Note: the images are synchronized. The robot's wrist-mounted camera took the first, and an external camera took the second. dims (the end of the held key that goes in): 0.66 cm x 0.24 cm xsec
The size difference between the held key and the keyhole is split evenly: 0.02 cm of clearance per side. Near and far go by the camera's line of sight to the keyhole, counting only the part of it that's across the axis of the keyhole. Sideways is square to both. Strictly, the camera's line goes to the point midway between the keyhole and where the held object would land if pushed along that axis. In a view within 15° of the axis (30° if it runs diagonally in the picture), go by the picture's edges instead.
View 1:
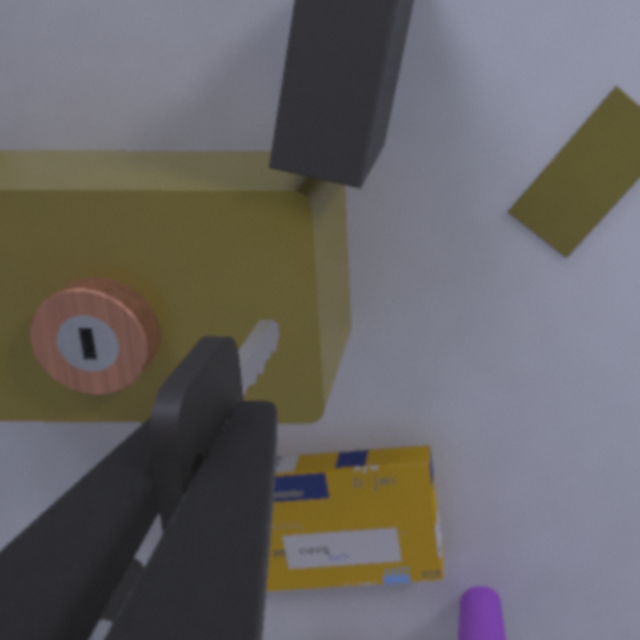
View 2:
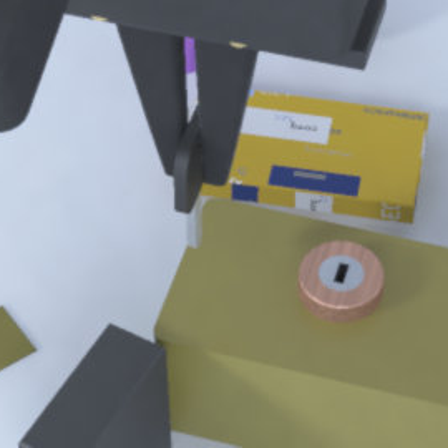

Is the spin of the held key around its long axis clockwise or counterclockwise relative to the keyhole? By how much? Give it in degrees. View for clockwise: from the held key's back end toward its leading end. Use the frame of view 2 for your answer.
0 degrees
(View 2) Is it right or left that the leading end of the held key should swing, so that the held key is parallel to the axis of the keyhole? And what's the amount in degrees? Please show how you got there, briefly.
Leading end at (195,244)
30 mm back along its center line: (194,172)
If it were straight, that would be at (192,171)
The difference has a component of 2.0 px right
At about 3.8 px/mm, that's 2.0 / 3.8 = 0.5 mm
Its back end leans asin(0.5 / 30) = 1° that way, so its leading end points left
=> 1 degree right
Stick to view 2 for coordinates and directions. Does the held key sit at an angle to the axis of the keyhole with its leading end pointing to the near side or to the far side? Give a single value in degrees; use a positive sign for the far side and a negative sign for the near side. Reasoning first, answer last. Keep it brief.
If it were straight, the held key would be seen about 40° from end-on
It's seen about 39° from end-on
Its back end leans 40 - 39 = 1° to the near side, so its leading end points to the far side
=> 1
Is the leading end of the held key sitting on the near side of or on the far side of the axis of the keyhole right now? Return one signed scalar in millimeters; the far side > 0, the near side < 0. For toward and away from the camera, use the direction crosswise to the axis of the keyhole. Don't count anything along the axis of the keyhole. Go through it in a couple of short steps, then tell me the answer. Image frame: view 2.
View 2: leading end at (195,244), keyhole at (341,273)
View 1: leading end at (272,329), keyhole at (87,343)
Let g be the gap along the axis, d the offset away from view 2's camera, and s the offset to the right in view 2
s ≈ -40.5 mm
In view 2 it looks 5.6 mm out along the axis: 0.63 g + 0.78 d + 0.05 s = 5.6
In view 1 it looks 20.7 mm across the axis (down is positive): 0.91 d - 0.42 s = 20.7
Solving: g = 7.1 mm, d = 4.1 mm
=> 4.1
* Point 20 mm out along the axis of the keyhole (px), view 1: (31,394)
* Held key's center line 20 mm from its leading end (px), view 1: (239,381)
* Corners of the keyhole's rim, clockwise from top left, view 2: (339,262), (349,264), (343,284), (333,281)
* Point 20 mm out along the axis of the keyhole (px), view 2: (343,226)
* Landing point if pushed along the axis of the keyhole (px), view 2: (195,261)
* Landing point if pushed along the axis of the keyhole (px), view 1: (281,313)
